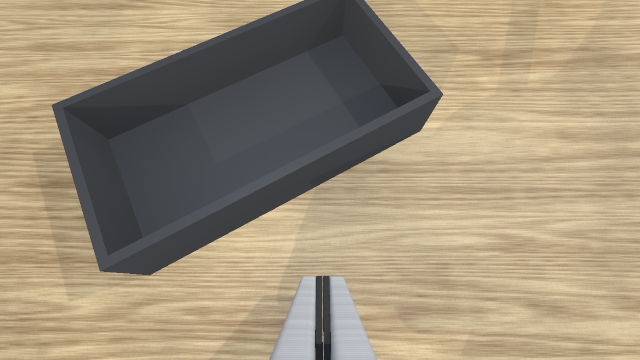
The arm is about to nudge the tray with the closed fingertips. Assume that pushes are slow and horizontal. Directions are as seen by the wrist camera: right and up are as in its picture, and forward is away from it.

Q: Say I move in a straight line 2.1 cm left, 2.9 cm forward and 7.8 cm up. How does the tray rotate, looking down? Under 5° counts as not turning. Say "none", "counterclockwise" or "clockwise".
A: counterclockwise

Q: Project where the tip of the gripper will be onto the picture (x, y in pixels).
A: [280, 108]

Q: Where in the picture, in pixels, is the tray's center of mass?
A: [257, 124]

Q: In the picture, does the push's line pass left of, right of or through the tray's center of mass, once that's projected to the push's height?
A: Right of it

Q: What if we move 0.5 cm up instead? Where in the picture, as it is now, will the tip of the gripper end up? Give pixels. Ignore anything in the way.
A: [322, 272]

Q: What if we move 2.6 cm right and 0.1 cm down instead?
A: [387, 288]
